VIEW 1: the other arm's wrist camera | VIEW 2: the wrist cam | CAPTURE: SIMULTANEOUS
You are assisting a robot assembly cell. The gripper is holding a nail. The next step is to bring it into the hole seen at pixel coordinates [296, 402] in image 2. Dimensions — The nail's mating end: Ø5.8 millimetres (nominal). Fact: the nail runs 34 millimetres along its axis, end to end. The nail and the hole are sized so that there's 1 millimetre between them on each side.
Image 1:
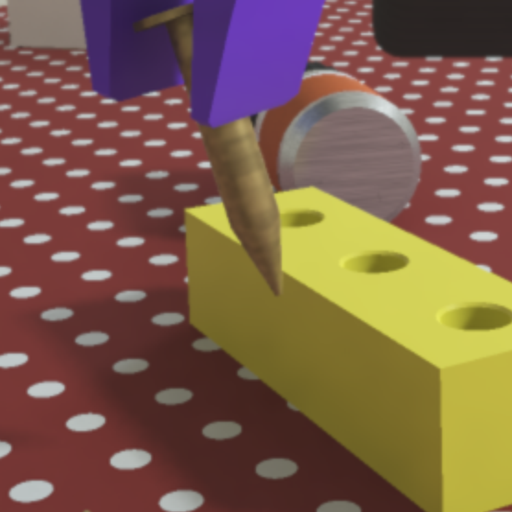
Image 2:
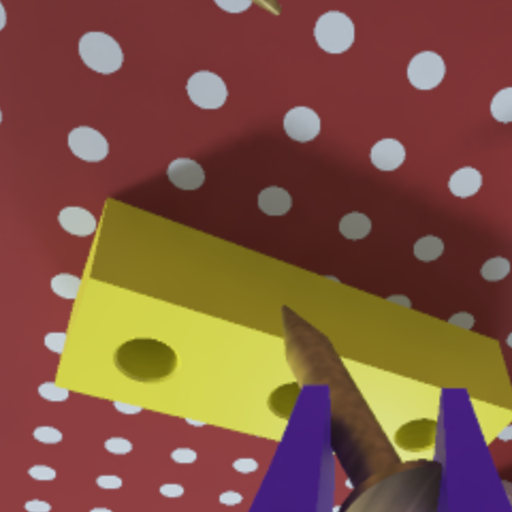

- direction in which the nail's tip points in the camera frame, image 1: [0.31, 0.95, -0.01]
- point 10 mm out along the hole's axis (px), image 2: (298, 454)
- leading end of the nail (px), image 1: (279, 294)
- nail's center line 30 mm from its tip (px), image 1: (197, 38)

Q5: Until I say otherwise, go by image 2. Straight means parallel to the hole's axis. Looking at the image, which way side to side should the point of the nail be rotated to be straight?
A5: Right
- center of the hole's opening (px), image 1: (374, 261)

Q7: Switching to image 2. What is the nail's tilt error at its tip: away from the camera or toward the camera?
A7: The tip is off by 3° away from the camera.

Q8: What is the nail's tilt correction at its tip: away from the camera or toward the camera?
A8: The tip needs 3° toward the camera.
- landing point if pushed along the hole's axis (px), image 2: (283, 296)
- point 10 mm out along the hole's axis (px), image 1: (372, 183)

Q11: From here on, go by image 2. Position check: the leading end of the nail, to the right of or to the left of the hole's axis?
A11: left

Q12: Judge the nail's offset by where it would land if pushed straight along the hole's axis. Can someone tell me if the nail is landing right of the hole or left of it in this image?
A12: It's landing left of it.
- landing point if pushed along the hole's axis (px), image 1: (280, 314)
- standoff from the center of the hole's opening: 2.3 mm
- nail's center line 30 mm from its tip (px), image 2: (382, 483)

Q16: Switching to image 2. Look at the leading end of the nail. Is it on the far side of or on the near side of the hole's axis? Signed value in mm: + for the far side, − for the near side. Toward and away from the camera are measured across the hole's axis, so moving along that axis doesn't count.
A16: -20.5

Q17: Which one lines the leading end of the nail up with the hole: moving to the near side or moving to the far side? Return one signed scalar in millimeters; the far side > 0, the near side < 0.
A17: 20.5
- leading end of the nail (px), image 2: (284, 308)
